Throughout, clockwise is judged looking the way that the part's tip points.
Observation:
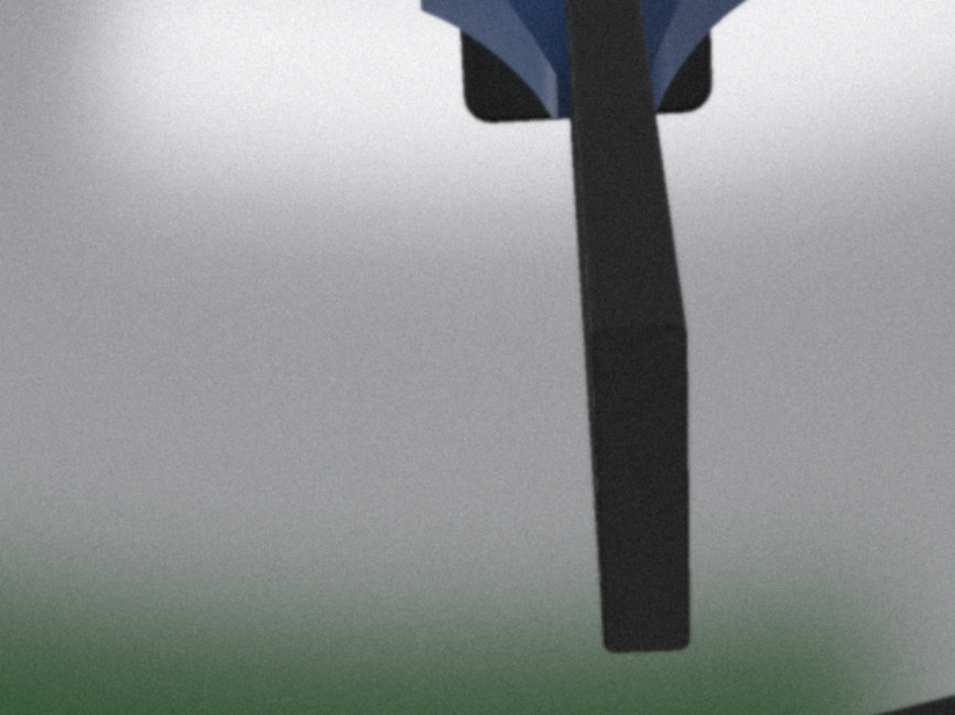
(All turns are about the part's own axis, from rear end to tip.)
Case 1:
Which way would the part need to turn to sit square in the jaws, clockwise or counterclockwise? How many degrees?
0°
